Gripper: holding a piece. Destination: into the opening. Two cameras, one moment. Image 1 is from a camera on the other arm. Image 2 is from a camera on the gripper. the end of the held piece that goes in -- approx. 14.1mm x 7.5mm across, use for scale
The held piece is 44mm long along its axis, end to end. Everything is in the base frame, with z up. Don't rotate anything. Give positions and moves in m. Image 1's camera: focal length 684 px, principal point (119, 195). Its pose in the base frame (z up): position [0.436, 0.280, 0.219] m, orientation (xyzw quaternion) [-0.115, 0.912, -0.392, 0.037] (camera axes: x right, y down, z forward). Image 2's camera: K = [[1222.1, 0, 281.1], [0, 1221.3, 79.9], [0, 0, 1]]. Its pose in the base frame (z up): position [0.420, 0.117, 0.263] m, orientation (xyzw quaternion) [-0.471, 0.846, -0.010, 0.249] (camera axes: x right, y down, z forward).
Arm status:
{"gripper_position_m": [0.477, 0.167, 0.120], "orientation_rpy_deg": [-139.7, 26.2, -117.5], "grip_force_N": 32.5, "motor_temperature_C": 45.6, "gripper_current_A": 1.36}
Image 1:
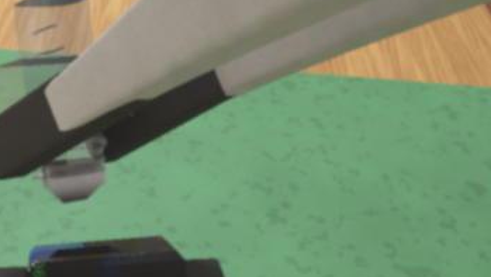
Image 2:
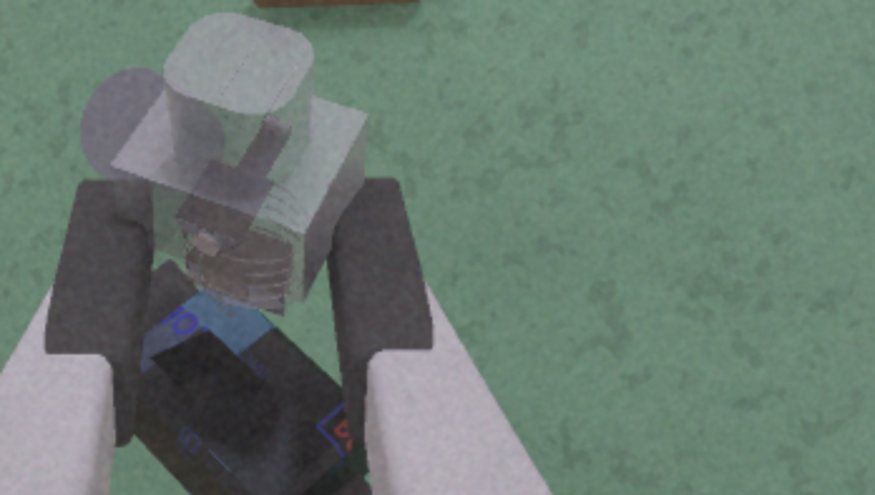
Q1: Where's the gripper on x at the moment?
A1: 0.477 m
